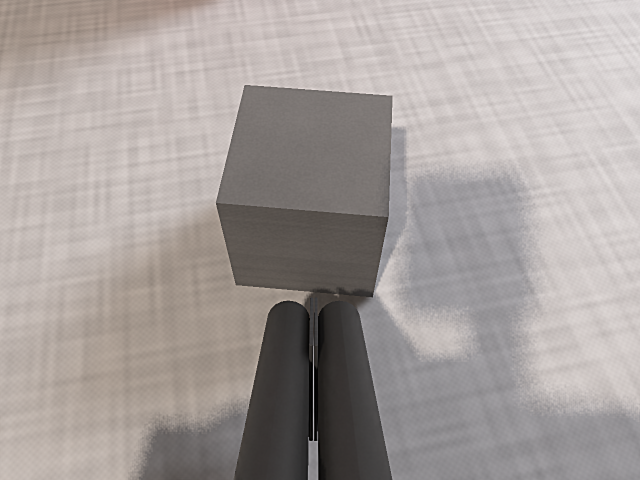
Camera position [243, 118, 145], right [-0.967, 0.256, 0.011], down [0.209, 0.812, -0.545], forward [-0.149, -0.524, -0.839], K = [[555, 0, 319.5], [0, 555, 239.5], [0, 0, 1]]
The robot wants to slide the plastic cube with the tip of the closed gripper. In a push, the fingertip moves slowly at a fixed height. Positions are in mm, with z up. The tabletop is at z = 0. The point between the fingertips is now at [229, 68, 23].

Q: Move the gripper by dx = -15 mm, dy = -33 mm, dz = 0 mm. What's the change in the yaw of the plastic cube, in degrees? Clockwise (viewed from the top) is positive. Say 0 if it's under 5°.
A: -18

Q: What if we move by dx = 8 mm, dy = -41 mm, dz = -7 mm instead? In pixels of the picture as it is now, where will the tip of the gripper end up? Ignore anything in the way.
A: [251, 223]

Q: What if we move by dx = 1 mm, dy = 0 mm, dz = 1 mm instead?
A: [308, 338]
